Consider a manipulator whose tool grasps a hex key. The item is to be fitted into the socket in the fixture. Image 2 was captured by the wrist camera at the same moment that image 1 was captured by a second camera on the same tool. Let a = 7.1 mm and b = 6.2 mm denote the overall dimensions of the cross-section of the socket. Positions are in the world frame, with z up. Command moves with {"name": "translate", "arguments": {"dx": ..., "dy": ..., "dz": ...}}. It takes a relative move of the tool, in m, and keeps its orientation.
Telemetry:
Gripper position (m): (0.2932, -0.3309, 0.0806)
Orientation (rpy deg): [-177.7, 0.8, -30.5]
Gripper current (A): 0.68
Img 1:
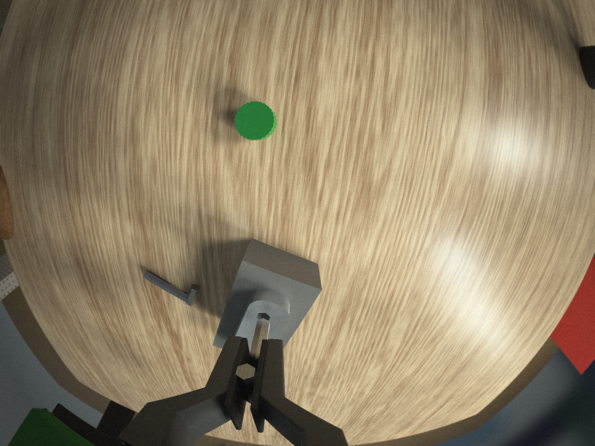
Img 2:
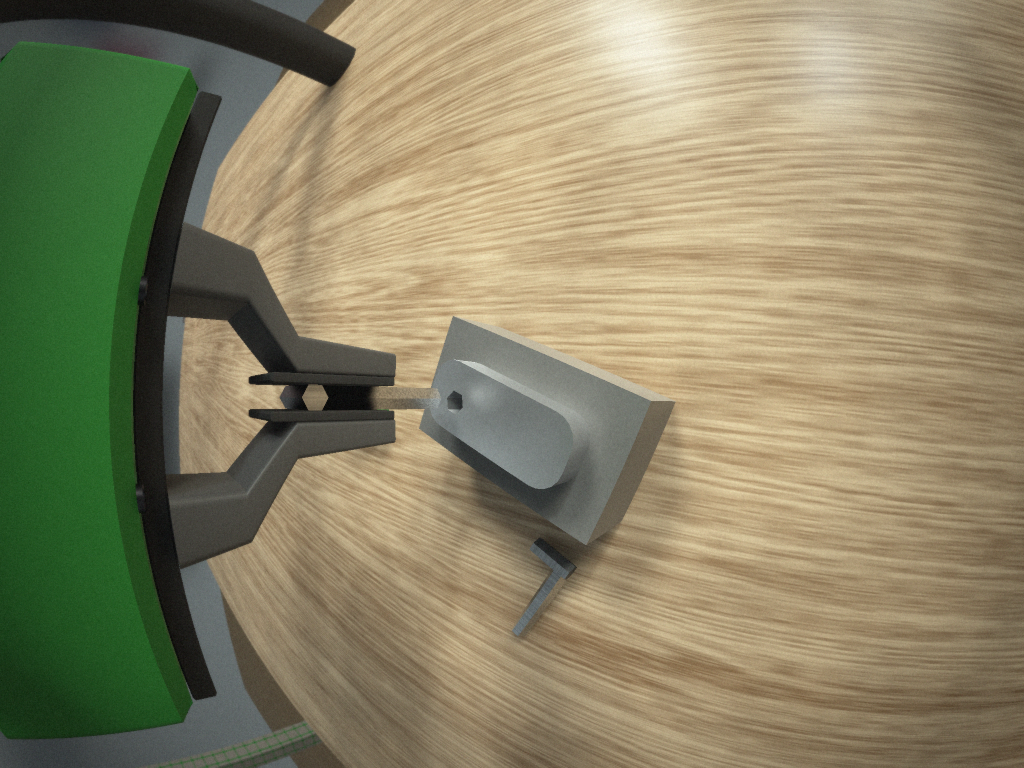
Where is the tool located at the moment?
(0.2932, -0.3309, 0.0806)
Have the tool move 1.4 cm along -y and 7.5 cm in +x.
{"name": "translate", "arguments": {"dx": 0.0750, "dy": -0.0140, "dz": 0.0000}}
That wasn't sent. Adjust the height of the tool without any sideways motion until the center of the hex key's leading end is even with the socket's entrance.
{"name": "translate", "arguments": {"dx": 0.0000, "dy": 0.0000, "dz": -0.0059}}
